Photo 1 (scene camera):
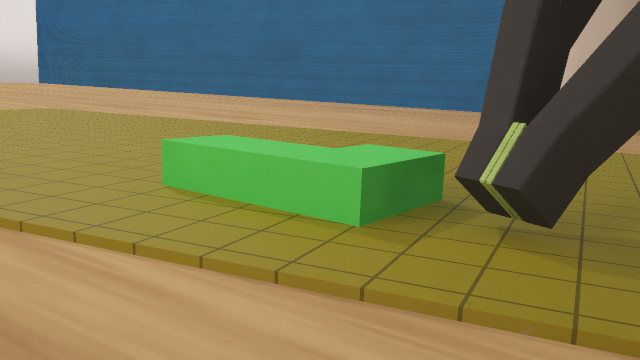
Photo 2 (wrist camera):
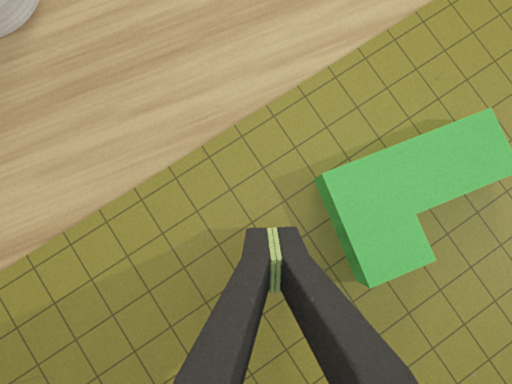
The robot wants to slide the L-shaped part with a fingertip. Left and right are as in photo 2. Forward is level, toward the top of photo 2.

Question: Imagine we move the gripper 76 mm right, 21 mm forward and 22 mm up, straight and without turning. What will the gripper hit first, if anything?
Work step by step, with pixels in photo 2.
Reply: Path of the gripper's tip: (271, 244) to (499, 185)
Height above the table: 8 mm to 30 mm
After 19 mm, a finger hits the L-shaped part at (344, 227).
Answer: The L-shaped part
